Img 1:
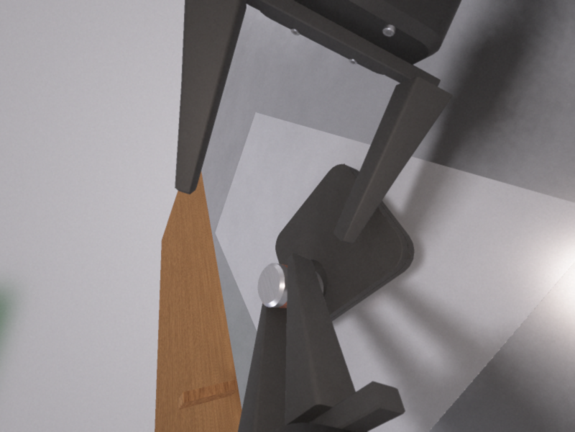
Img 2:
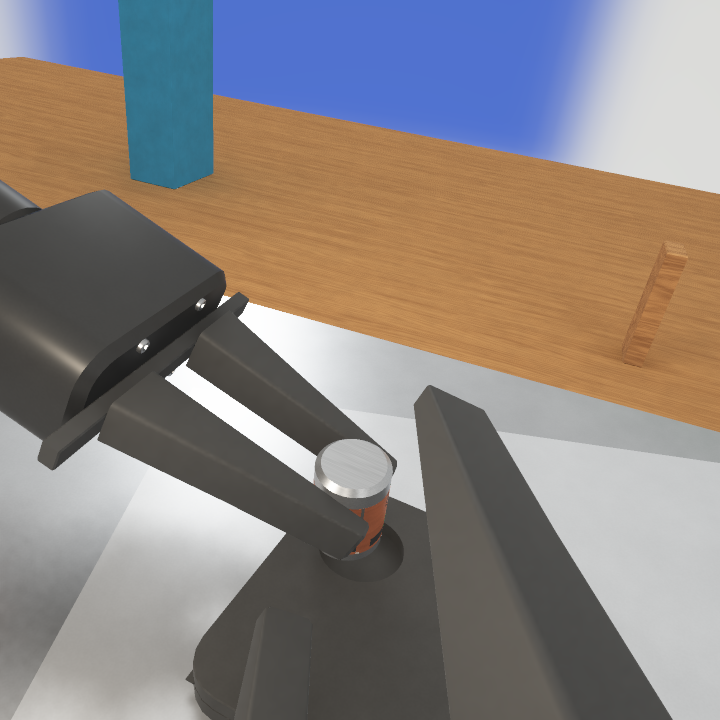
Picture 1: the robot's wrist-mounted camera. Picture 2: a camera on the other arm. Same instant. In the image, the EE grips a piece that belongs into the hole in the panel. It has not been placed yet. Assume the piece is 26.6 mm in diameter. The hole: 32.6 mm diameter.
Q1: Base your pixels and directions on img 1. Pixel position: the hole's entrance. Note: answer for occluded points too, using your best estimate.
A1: (311, 281)
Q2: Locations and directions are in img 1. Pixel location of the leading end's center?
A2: (311, 289)
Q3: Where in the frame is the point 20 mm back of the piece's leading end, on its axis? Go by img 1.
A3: (290, 286)
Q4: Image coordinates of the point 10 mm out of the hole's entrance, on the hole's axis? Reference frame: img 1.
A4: (301, 281)
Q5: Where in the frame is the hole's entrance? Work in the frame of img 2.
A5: (361, 546)
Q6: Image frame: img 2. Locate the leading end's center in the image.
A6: (345, 533)
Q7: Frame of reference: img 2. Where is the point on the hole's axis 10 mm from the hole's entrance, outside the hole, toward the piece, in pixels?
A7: (364, 528)
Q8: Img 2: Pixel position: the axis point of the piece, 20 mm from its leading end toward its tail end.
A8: (350, 498)
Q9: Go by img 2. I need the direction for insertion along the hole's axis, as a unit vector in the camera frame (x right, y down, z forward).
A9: [-0.12, 0.84, 0.53]
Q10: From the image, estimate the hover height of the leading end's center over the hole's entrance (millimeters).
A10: 4.5
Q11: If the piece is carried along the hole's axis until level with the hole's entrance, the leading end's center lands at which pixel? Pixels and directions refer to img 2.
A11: (344, 541)
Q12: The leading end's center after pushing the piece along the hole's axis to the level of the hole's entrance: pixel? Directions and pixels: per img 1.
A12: (315, 289)
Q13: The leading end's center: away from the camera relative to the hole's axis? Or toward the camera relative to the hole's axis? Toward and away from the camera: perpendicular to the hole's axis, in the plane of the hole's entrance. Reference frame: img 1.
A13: Toward
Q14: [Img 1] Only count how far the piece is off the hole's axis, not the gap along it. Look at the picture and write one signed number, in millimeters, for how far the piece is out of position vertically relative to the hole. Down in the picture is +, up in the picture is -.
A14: +5.3 mm
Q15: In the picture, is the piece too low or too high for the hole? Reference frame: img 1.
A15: It's too low in the picture.
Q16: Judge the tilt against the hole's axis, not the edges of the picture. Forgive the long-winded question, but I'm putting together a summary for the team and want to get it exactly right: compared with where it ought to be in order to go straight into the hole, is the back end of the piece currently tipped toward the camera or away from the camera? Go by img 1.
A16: Toward
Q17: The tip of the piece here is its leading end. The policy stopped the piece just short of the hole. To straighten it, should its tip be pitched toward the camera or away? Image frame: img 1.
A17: Its tip should be pitched toward the camera.
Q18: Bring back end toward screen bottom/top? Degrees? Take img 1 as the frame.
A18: Toward screen bottom, 5°
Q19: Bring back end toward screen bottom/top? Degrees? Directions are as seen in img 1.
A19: Toward screen bottom, 5°
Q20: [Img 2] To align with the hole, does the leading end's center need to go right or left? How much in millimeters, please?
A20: 6.7 mm right
